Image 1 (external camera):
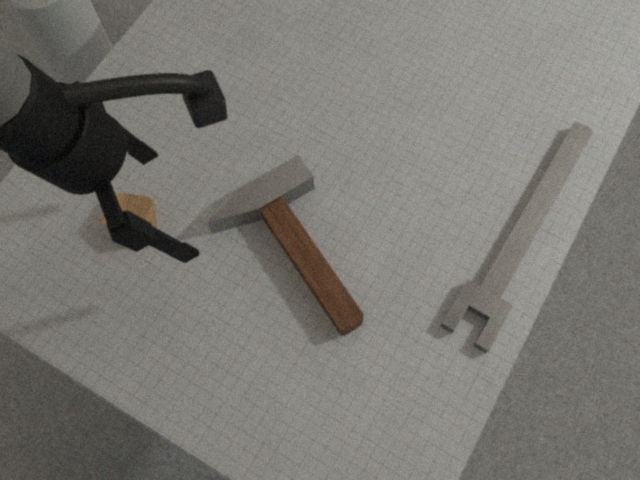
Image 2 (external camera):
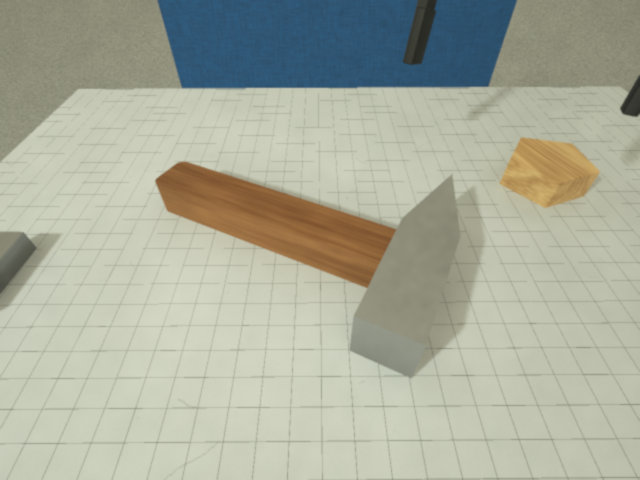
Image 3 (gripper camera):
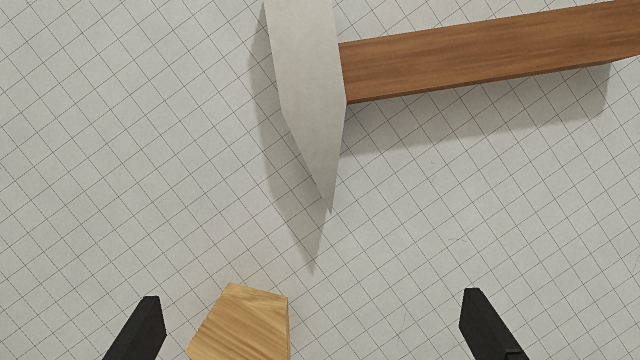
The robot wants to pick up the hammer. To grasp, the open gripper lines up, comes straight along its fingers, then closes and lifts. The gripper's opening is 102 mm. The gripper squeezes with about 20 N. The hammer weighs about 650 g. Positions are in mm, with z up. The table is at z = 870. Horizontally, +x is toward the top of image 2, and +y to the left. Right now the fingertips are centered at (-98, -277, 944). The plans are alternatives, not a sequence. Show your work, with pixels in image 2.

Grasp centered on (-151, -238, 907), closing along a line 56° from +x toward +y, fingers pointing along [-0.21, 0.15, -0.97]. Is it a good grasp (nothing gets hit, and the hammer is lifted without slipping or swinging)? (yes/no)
Open fingertips: (349, 172) and (548, 249)
Their height above the table: 37 mm
Way in: clear.
Between the pads: nothing. They close 6 mm short of it.
Answer: no

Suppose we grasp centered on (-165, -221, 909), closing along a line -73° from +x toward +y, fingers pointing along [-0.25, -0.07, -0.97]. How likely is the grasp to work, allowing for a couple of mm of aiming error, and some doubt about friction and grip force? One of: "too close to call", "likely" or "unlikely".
Open fingertips: (303, 246) and (503, 202)
Their height above the table: 39 mm
Way in: clear.
Between the pads: nothing. They close 8 mm short of it.
Answer: unlikely
